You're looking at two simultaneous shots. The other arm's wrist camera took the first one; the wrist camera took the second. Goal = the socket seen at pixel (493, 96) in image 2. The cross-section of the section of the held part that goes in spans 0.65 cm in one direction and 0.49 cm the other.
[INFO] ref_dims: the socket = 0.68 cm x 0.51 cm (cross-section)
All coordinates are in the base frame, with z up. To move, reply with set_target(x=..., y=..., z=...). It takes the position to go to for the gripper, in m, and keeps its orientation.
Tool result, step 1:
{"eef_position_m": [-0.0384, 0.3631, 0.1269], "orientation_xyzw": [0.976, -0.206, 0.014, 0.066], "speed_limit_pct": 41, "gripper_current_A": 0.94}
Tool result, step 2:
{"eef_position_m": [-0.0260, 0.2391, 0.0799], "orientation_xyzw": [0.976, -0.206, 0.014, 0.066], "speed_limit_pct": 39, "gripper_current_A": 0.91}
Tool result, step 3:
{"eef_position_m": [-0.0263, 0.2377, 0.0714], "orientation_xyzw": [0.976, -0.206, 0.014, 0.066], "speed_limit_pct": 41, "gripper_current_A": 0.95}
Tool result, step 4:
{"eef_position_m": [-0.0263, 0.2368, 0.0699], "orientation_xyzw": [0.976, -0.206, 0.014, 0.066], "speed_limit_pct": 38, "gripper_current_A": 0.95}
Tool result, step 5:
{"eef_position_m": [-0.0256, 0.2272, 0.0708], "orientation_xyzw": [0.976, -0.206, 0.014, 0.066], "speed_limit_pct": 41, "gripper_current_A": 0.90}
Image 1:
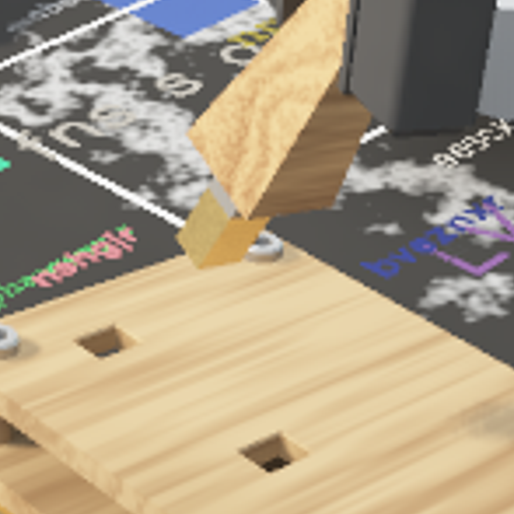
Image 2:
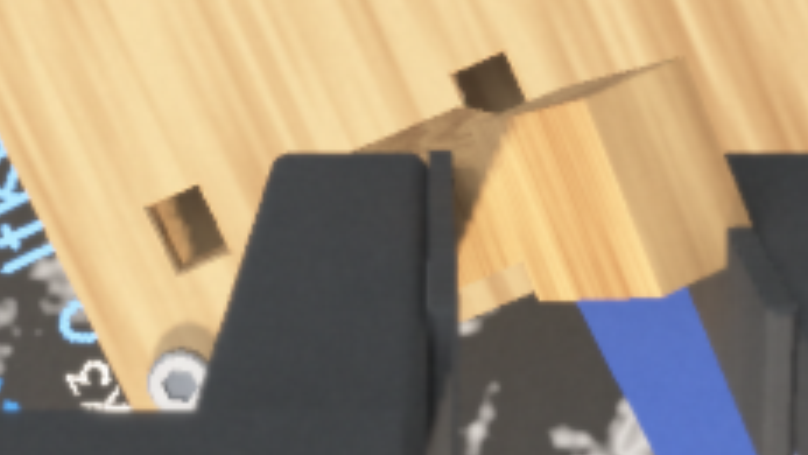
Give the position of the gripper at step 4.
[-0.0263, 0.2368, 0.0699]
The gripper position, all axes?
[-0.0256, 0.2272, 0.0708]
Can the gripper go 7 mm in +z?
set_target(x=-0.0256, y=0.2272, z=0.0778)
